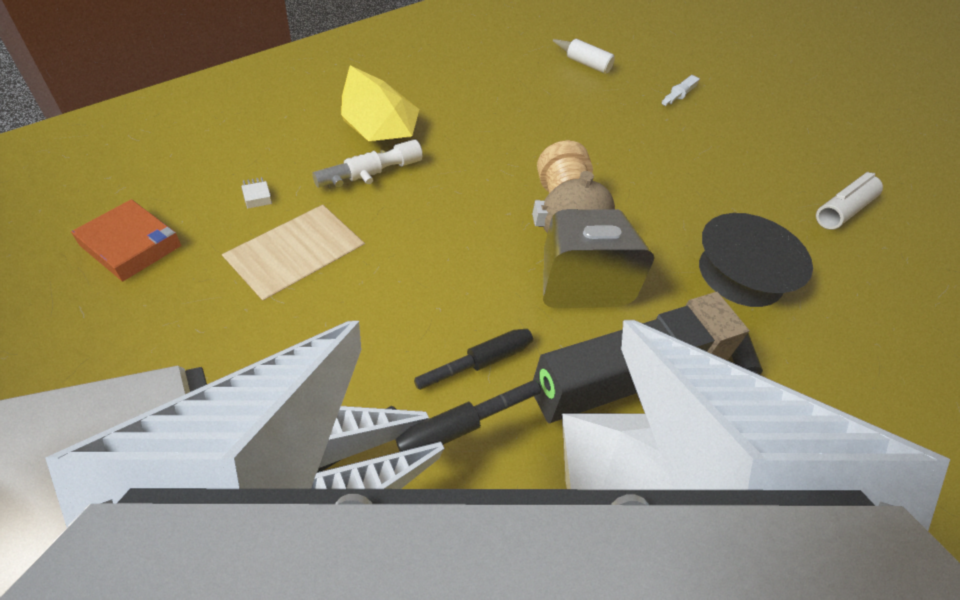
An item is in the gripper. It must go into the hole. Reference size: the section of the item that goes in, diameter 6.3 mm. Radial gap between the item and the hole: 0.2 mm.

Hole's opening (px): (547, 383)
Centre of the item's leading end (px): (538, 385)
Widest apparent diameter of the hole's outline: 17 px
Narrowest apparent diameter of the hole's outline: 6 px
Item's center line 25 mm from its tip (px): (485, 409)
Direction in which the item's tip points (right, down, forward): [0.89, -0.34, 0.31]
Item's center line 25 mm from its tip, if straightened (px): (483, 403)
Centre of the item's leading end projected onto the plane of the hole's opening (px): (547, 383)
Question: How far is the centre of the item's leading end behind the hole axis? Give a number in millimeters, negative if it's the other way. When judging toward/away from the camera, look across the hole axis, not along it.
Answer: -0.1
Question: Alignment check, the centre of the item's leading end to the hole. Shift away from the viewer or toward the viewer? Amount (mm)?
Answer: 0.1 mm away
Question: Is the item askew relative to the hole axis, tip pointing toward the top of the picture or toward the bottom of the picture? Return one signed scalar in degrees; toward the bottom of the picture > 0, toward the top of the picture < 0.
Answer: -6
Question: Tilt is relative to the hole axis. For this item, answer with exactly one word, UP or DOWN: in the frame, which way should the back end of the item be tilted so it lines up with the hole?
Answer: UP
